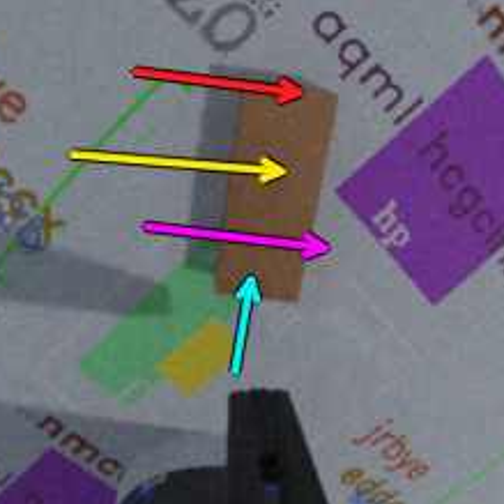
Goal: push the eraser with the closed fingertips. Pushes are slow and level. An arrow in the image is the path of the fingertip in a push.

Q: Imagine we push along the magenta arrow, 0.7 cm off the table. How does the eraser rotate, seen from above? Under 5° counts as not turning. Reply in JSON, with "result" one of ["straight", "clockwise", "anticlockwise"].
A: {"result": "anticlockwise"}
